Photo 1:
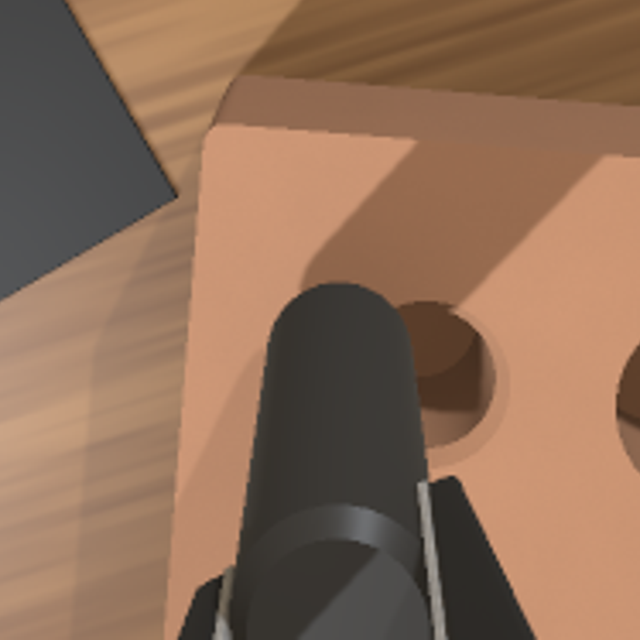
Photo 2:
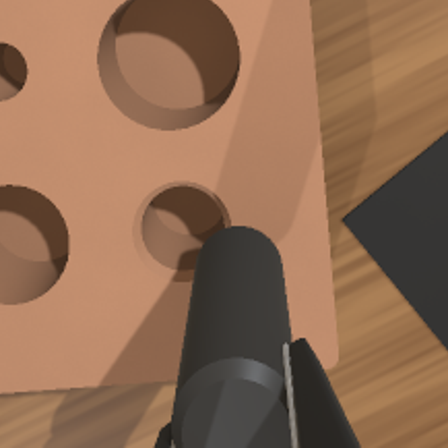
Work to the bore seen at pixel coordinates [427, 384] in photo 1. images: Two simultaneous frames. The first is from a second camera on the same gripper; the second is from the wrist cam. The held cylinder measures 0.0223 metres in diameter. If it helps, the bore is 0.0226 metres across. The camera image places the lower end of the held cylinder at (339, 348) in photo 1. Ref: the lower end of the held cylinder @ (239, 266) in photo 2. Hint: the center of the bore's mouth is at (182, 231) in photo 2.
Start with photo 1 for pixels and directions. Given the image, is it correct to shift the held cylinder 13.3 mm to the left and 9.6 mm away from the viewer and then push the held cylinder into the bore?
Not yet. That move goes the wrong way. Shift the held cylinder 13.3 mm to the right and 9.6 mm away from the viewer. Then push it straight in.

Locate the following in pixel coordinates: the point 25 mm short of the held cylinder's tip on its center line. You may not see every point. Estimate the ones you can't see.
(338, 450)

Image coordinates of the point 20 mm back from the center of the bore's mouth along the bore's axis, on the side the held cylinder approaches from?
(439, 465)

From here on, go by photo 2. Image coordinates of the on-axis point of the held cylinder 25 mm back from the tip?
(238, 326)

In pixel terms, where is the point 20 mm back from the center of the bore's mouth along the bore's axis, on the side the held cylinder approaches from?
(173, 271)

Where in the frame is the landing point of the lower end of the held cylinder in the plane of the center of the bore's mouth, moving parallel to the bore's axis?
(239, 255)

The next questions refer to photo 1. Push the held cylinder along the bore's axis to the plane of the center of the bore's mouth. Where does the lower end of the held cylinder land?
(339, 330)

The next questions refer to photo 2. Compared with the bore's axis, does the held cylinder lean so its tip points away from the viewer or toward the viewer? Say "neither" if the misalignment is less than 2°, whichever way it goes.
neither
